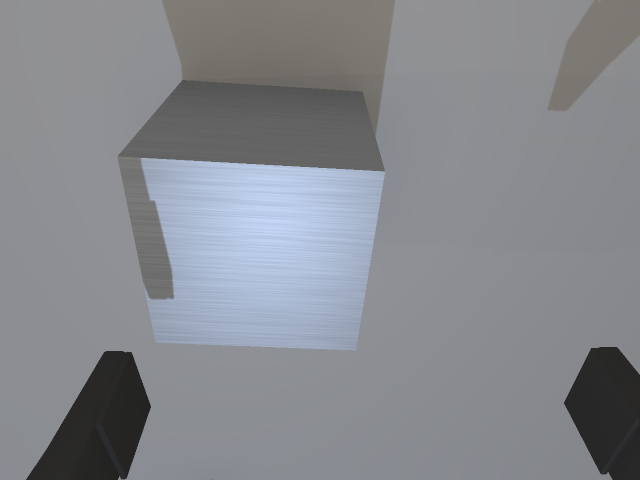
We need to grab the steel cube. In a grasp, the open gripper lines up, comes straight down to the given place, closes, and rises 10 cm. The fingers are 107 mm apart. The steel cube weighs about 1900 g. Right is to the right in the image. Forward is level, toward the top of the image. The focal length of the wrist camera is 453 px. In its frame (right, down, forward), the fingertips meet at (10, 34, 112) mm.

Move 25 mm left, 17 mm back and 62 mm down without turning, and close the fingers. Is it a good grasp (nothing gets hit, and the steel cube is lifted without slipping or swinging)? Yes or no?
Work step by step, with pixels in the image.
Open fingertips: (138, 274) and (420, 272)
Their height above the table: 26 mm
Way in: clear.
The fingers overlap it by 36 mm from their tips.
Width at the pads: 62 mm
Once gripped, the pads press on it head-on.
Weight: about 1900 g
Center of mass: (265, 209), 29 mm horizontally from the middle of where it's gripped
That's more twist than the pads can resist.
Answer: No

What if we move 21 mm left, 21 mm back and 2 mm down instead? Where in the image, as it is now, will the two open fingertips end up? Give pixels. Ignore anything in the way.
(84, 421) and (471, 418)
